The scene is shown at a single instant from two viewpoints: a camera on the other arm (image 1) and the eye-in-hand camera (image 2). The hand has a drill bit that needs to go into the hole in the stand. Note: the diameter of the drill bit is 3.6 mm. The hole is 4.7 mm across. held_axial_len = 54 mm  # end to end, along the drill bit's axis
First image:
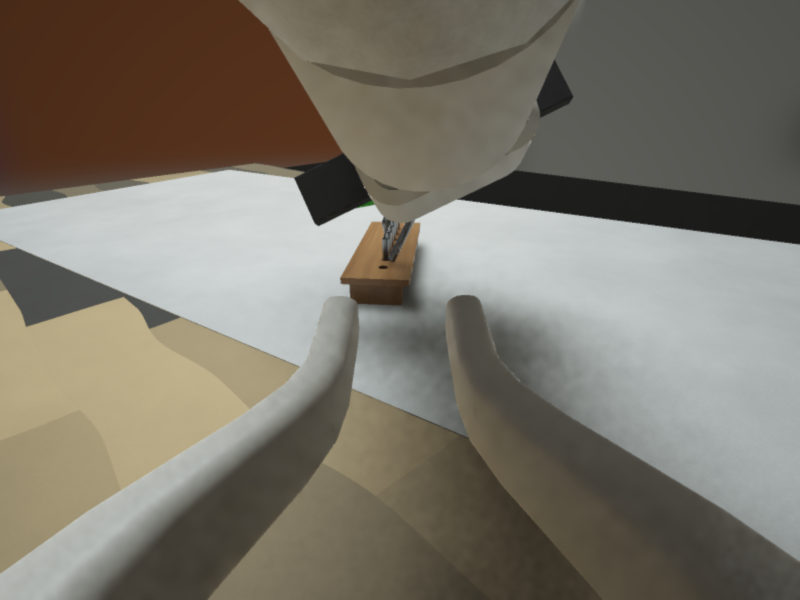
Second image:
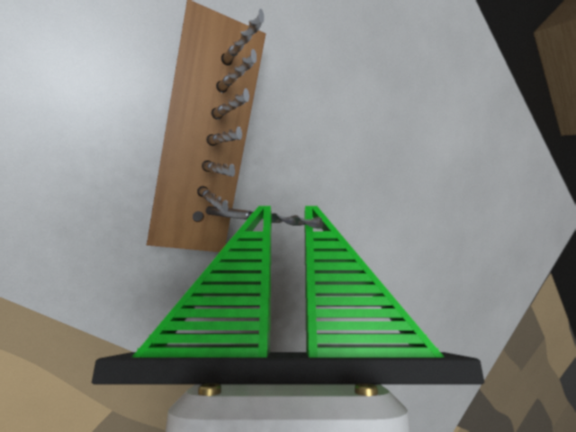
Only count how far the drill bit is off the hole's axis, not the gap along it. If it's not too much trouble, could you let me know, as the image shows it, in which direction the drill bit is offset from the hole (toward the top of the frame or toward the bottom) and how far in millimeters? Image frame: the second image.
Toward the top of the frame, 2.7 mm

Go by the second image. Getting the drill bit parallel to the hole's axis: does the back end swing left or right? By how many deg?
left, 27°

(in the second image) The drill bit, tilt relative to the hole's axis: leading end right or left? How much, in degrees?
left, 27°

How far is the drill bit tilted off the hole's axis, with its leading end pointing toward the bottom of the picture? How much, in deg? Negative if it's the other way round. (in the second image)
2
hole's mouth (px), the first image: (383, 267)
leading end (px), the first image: (391, 260)
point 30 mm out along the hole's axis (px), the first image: (381, 203)
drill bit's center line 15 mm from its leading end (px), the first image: (405, 232)
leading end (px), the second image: (208, 210)
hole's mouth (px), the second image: (198, 216)
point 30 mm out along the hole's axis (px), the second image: (211, 233)
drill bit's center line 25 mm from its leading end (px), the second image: (251, 215)
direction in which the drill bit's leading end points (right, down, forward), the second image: [-0.77, -0.08, 0.63]
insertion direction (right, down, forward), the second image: [-0.41, -0.18, 0.90]
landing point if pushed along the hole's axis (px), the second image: (207, 209)
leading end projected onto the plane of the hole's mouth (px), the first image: (391, 264)
